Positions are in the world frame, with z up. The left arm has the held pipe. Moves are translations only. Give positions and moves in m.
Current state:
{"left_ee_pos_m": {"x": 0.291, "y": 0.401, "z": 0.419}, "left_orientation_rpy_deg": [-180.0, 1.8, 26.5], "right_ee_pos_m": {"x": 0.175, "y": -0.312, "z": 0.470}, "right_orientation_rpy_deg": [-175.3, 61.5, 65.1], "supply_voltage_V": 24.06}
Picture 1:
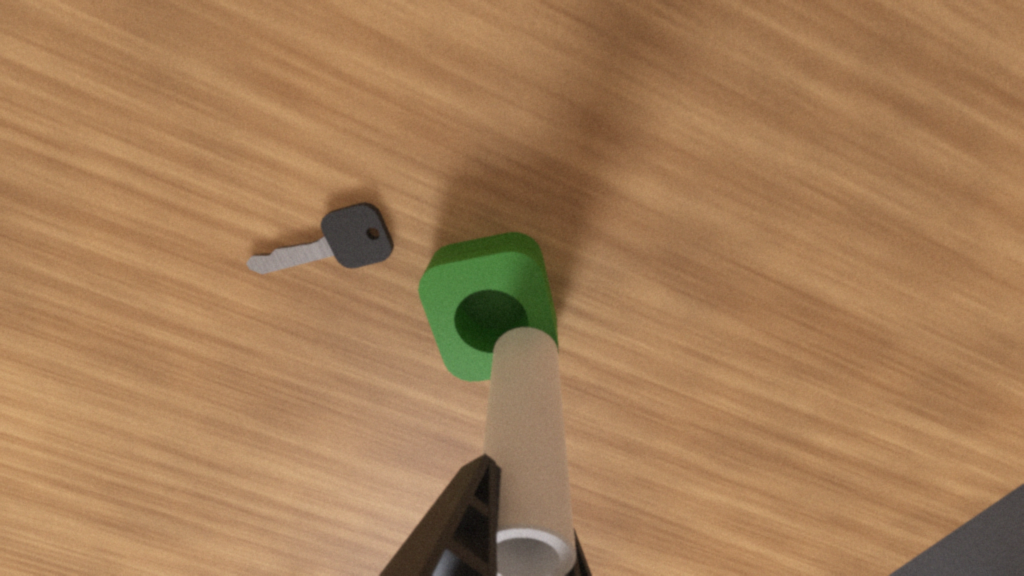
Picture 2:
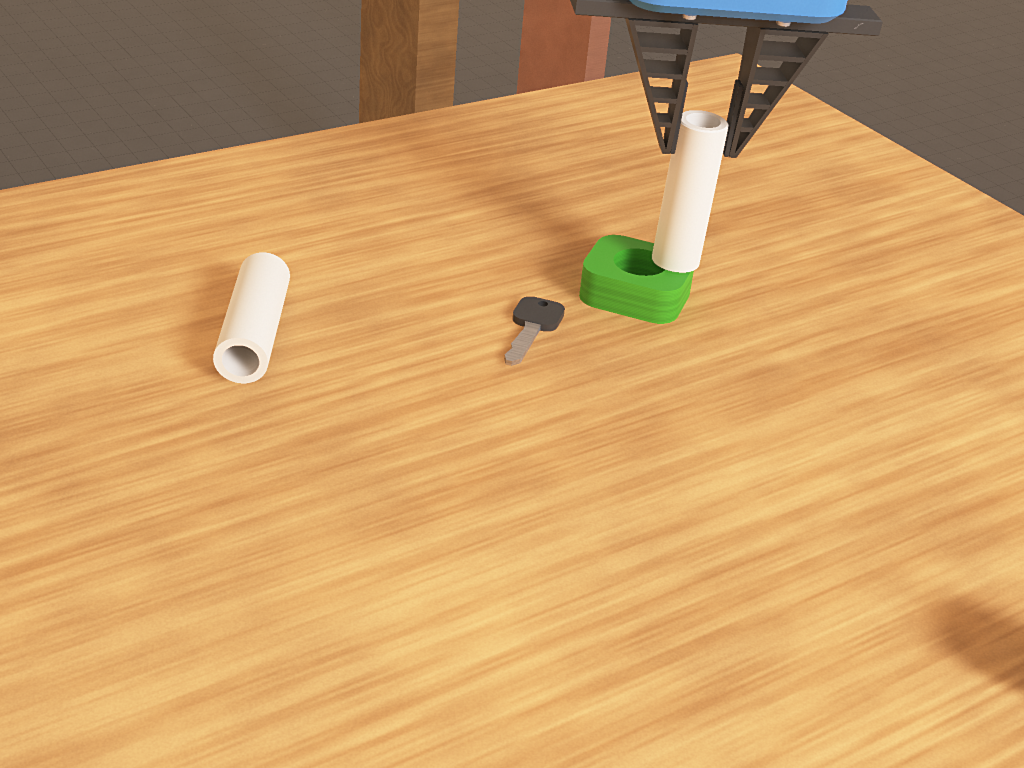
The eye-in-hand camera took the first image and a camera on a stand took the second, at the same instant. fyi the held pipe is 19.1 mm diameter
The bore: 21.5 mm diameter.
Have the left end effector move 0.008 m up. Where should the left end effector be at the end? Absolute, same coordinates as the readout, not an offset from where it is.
{"x": 0.291, "y": 0.401, "z": 0.427}

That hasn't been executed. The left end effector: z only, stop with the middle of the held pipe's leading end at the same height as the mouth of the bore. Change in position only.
{"x": 0.000, "y": 0.000, "z": 0.000}
